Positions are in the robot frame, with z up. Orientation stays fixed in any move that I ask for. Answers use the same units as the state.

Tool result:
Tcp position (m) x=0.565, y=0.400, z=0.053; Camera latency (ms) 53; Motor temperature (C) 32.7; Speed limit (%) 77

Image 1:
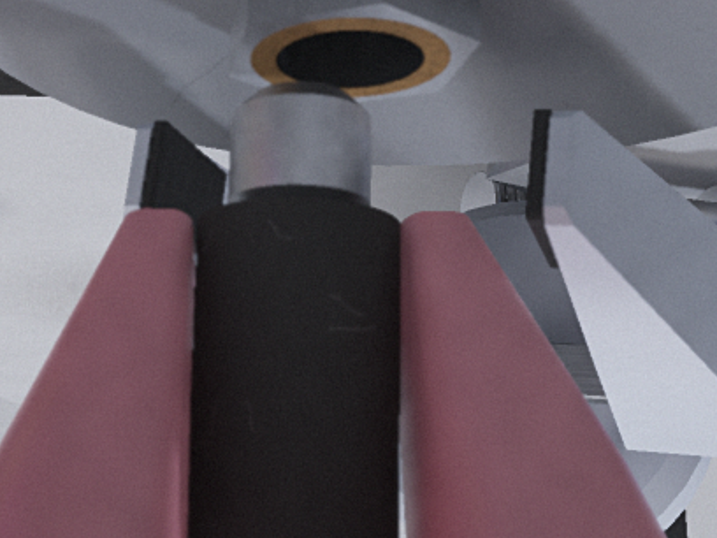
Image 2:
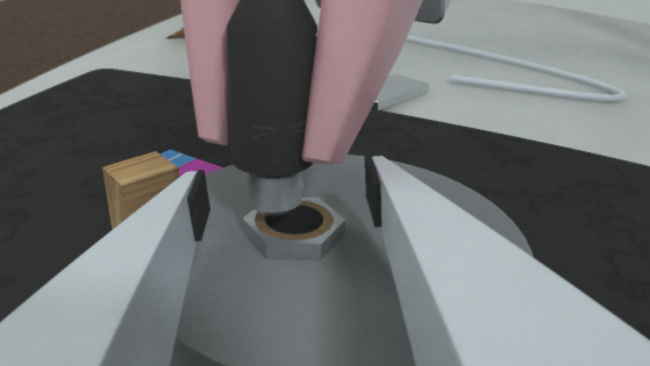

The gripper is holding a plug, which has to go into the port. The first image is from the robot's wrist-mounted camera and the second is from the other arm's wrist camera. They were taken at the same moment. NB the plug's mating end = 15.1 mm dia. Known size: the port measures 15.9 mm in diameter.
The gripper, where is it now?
x=0.565, y=0.400, z=0.053

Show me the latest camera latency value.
53 ms

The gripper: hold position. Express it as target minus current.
x=0.000, y=0.000, z=0.000

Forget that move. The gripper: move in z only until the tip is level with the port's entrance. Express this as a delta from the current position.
x=0.000, y=0.000, z=-0.004
